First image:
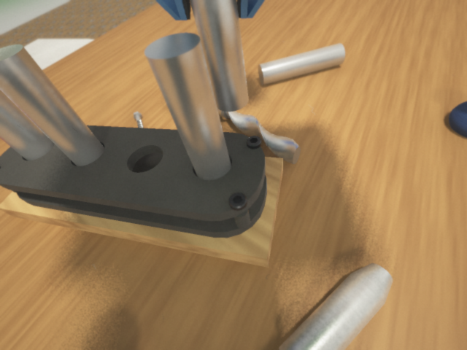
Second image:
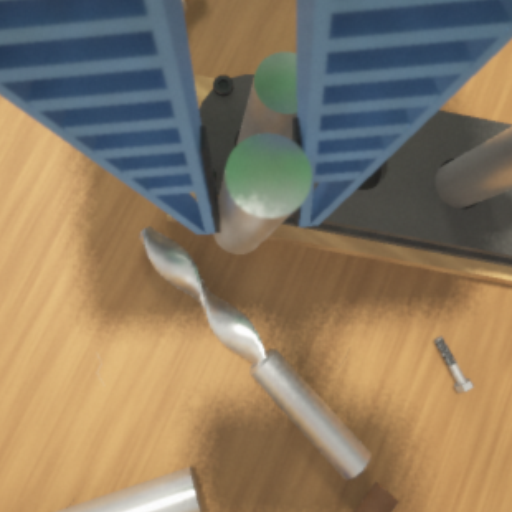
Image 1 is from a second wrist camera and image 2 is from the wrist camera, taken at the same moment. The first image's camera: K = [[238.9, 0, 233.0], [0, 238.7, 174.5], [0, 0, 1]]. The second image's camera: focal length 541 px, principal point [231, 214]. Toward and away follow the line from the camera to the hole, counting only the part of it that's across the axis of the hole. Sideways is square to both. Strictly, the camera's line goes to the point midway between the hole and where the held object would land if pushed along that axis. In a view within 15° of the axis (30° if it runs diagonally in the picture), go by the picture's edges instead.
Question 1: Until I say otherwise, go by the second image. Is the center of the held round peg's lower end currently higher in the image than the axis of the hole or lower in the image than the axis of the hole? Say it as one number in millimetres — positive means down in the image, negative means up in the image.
19.0
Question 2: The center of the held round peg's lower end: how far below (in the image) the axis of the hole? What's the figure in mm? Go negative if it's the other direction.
19.0
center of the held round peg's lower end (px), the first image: [232, 101]
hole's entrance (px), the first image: [145, 158]
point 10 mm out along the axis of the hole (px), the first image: [132, 138]
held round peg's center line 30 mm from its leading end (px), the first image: [215, 10]
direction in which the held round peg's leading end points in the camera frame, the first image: [0.15, 0.62, 0.77]
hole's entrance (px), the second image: [361, 164]
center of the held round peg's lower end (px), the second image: [238, 228]
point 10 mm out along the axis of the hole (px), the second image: [373, 153]
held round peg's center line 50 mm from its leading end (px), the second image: [266, 179]
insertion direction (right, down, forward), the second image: [-0.07, 0.17, 0.98]
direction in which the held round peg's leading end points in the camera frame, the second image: [-0.07, 0.17, 0.98]
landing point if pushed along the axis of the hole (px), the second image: [236, 233]
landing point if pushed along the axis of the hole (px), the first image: [235, 119]
